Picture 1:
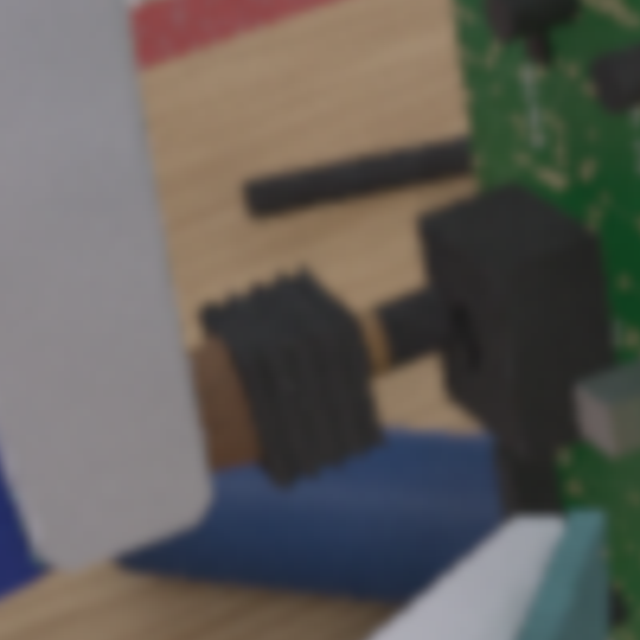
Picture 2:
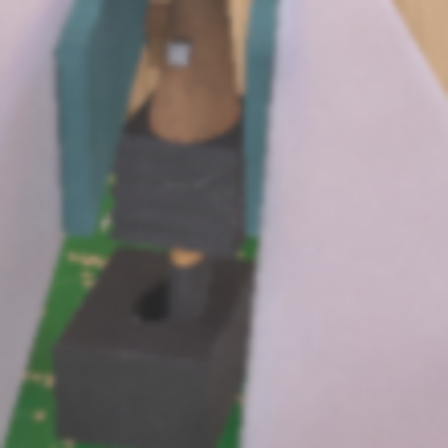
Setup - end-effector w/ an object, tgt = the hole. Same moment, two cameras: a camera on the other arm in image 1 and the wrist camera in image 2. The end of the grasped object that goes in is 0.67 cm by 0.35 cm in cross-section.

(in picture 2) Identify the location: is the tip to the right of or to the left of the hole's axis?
right
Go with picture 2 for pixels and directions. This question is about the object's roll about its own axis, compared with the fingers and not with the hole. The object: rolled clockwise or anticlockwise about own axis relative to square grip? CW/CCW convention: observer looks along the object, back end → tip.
clockwise
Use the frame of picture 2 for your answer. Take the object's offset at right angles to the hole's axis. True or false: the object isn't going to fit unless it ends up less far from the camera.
False
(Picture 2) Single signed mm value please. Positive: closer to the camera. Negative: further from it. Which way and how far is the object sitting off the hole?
2.2
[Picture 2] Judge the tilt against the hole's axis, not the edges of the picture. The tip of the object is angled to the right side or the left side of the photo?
It is angled to the left side.
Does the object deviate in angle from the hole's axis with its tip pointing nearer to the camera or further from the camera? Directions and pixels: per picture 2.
nearer
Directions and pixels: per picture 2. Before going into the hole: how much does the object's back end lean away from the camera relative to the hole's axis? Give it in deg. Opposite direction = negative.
2
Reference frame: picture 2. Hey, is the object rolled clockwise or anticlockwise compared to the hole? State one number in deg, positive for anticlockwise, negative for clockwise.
-1
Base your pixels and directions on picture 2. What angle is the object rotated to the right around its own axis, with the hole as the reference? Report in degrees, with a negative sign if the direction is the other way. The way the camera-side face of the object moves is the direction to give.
-1
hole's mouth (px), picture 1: (466, 339)
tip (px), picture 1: (441, 315)
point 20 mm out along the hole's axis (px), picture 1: (258, 418)
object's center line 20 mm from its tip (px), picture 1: (233, 400)
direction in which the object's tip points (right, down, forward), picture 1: [0.82, -0.37, 0.44]
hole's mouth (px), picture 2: (159, 299)
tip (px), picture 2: (188, 305)
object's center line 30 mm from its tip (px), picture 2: (199, 14)
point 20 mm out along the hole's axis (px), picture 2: (153, 114)
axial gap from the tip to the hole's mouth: 0.6 mm
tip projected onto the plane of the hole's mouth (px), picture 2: (188, 310)
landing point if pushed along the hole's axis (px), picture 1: (447, 313)
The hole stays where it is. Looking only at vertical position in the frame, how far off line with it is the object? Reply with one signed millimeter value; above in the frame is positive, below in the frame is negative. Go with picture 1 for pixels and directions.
+2.7 mm
